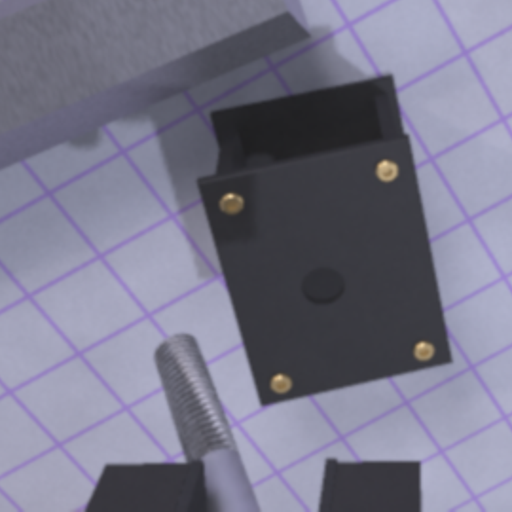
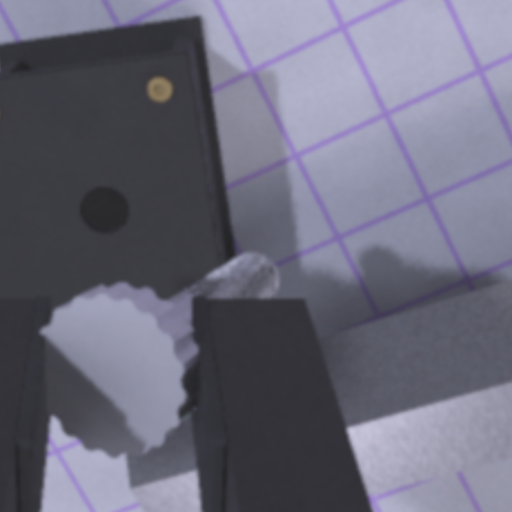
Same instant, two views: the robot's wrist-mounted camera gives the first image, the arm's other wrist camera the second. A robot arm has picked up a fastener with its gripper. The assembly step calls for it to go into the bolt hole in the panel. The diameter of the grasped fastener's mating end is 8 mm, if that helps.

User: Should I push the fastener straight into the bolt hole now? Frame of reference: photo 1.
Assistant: No. Swing the fastener's tail end 19 degrees left and 7 degrees to the near side, pivoting on its tip. Shift the fastener 26 mm right. Then guide it straight in.
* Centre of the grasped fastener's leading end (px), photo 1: x=175, y=349
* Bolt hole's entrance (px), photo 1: x=323, y=286
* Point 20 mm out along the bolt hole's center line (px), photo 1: x=326, y=348
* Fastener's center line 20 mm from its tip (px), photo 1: x=205, y=434
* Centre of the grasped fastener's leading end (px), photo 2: x=255, y=277
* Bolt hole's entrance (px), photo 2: x=104, y=210
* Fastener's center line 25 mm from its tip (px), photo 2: x=193, y=318
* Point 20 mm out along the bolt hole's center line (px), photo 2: x=86, y=254
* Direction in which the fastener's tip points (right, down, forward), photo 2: [0.43, -0.12, 0.89]
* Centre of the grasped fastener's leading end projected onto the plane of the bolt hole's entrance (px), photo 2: x=257, y=230
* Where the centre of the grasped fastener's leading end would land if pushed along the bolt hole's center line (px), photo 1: x=187, y=285
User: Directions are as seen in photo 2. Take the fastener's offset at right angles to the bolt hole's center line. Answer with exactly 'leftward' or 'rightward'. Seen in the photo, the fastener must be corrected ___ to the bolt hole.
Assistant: leftward
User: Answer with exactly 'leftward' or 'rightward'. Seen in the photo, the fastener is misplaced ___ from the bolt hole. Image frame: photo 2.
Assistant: rightward
